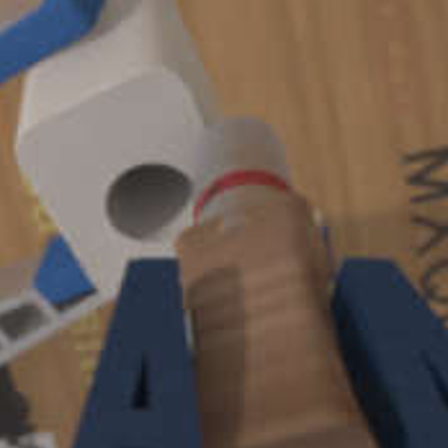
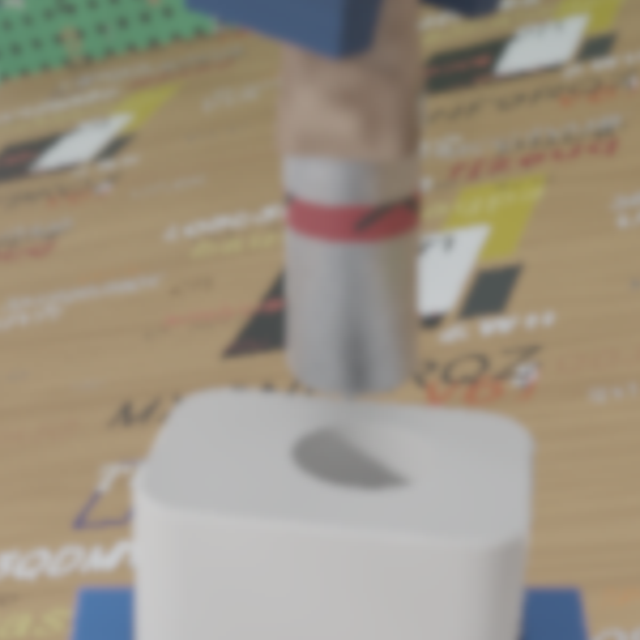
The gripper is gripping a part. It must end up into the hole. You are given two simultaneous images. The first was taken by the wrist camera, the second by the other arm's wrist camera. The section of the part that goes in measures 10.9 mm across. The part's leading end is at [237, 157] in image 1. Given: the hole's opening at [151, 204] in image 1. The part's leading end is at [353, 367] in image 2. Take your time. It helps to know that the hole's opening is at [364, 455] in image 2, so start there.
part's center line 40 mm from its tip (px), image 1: [271, 390]
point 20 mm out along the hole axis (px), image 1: [161, 302]
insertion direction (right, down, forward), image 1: [0.00, -0.64, 0.77]
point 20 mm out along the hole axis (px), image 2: [379, 206]
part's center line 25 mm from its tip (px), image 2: [352, 70]
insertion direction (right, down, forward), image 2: [-0.04, 0.87, 0.48]
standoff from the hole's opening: 2.0 mm
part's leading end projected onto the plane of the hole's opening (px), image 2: [352, 389]
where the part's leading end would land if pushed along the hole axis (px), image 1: [235, 149]

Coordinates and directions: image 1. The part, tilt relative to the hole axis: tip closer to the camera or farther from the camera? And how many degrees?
farther, 2°

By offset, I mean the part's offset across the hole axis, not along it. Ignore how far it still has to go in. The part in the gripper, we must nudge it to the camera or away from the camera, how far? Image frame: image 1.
Away from the camera, 5.1 mm.

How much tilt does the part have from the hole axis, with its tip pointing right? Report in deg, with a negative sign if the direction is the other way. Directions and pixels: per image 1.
4

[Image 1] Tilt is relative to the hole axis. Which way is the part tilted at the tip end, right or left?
Right

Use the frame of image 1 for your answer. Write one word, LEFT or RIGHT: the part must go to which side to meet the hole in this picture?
LEFT

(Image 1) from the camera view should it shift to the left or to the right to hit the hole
to the left
